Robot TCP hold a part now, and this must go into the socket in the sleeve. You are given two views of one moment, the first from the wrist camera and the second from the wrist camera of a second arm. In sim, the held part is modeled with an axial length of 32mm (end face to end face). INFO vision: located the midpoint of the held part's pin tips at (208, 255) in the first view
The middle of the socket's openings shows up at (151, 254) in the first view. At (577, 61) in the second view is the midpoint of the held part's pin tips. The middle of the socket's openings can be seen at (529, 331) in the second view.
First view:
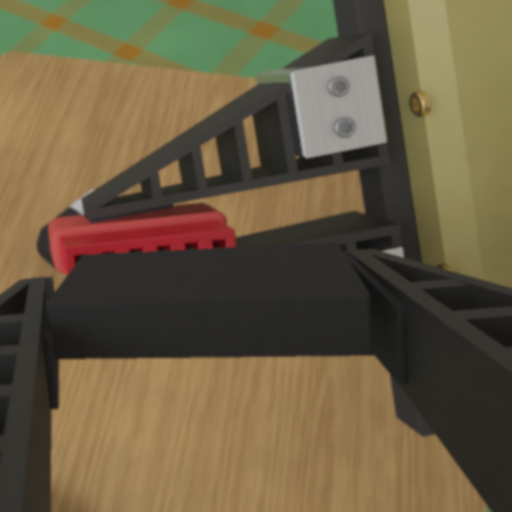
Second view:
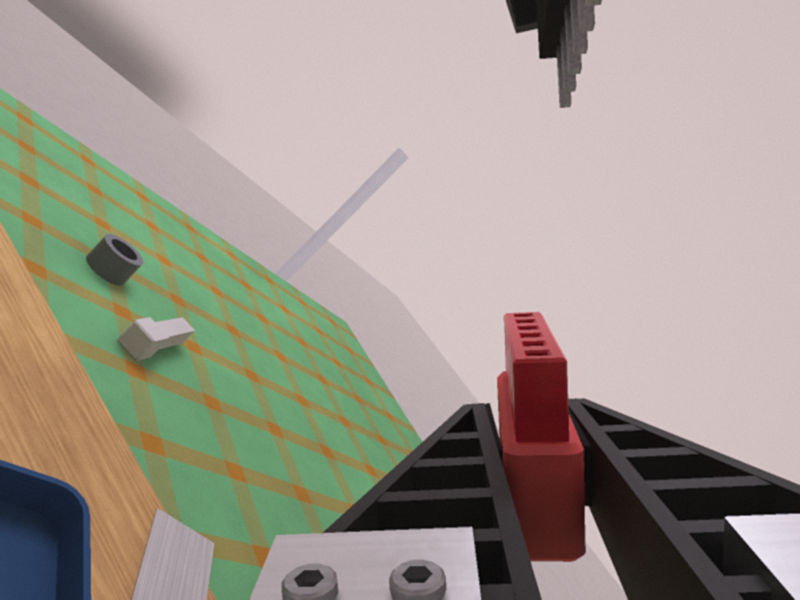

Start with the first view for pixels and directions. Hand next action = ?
Tilt the part's rear end 16 deg right, pivoting on its leading end. Move the part 1 mm left and 7 mm down in the image. Then slide it straight in.
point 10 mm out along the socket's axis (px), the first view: (162, 266)
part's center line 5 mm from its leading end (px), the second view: (575, 23)
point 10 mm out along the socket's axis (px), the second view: (527, 258)
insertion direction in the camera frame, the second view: [0.06, 0.99, 0.14]
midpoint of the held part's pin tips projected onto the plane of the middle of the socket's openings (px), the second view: (584, 332)
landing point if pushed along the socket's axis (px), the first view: (159, 215)
